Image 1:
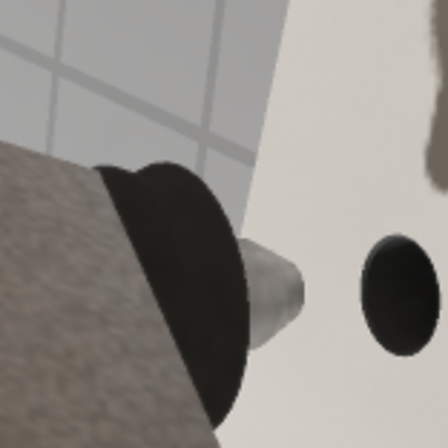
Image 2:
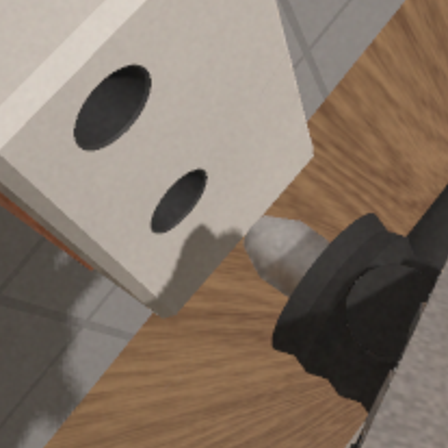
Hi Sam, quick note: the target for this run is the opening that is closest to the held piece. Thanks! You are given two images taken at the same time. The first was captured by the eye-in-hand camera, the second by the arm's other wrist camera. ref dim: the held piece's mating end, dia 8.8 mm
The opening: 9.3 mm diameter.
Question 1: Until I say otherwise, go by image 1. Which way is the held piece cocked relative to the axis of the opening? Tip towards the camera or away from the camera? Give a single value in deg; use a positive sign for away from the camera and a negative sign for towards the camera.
-1

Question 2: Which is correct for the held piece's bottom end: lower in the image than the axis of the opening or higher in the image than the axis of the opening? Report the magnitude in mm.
higher, 1.4 mm

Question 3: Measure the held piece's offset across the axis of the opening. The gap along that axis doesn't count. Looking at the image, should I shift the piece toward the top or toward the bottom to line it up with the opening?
Shift it toward the bottom of the image.

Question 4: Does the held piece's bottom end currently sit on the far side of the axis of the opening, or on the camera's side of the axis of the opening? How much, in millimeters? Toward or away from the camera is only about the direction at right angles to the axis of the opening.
far side, 2.3 mm

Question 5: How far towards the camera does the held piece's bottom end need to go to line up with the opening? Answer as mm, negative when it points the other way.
2.3
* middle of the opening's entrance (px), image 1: (399, 295)
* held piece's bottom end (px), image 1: (286, 289)
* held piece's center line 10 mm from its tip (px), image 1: (179, 301)
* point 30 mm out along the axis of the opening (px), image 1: (76, 329)
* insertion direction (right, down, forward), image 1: [0.82, -0.09, 0.56]
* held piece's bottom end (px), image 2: (255, 231)
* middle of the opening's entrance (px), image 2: (179, 201)
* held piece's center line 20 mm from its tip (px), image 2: (385, 324)
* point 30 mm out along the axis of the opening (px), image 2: (374, 345)
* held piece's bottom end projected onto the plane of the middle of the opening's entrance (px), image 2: (194, 185)
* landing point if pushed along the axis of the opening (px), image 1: (379, 280)
